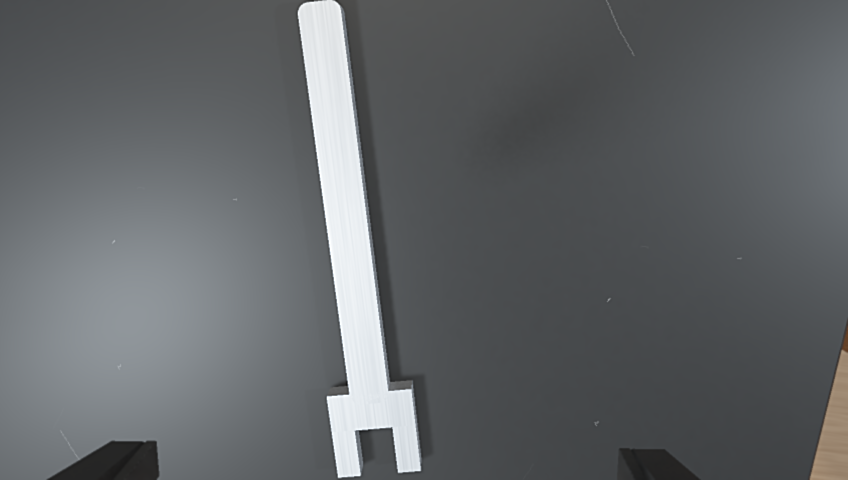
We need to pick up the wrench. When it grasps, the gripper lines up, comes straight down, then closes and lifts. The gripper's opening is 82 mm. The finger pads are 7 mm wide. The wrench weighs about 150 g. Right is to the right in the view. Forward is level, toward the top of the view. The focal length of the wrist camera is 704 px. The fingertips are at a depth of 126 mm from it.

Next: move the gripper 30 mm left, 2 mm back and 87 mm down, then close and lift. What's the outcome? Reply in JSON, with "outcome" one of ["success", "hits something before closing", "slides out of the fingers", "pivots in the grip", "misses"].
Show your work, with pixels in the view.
Open fingertips: (175, 316) and (446, 319)
Their height above the table: 34 mm
Way in: clear.
Between the pads: nothing. They close 26 mm short of it.
Answer: {"outcome": "misses"}

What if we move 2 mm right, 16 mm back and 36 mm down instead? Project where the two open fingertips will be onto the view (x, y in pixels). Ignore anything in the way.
(235, 442) and (585, 447)

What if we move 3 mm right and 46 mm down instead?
(247, 363) and (585, 367)

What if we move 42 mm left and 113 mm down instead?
(169, 288) and (411, 291)

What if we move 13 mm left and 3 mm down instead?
(97, 447) and (541, 454)
